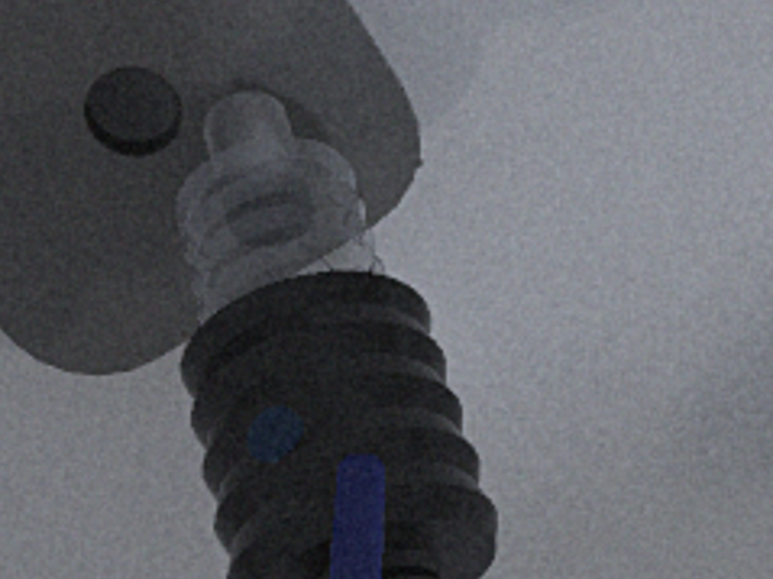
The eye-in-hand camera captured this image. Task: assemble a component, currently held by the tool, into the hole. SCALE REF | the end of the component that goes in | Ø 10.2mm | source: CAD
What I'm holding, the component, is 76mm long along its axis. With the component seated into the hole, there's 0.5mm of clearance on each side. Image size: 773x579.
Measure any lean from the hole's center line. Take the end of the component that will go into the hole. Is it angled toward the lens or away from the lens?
Toward the lens
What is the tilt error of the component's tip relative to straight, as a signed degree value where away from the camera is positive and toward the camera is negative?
-24°
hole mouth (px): [133, 112]
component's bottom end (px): [244, 120]
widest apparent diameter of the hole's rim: 94 px
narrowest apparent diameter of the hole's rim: 85 px
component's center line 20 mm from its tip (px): [279, 247]
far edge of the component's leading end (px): [242, 147]
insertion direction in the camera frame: [-0.18, -0.56, 0.81]
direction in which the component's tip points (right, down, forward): [-0.28, -0.83, 0.49]
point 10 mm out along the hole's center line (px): [132, 146]
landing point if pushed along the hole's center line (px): [243, 109]
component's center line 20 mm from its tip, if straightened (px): [254, 192]
